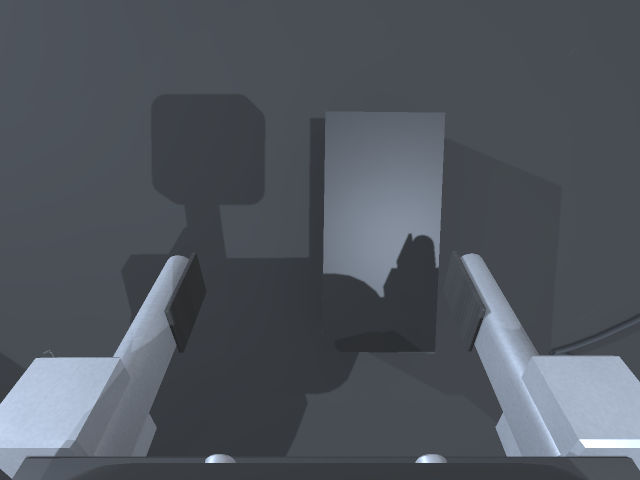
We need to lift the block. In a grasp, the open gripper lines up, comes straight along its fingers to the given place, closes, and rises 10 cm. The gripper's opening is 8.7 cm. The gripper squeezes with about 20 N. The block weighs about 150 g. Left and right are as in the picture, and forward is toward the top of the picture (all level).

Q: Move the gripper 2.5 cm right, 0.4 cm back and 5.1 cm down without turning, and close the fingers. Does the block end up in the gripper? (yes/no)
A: yes
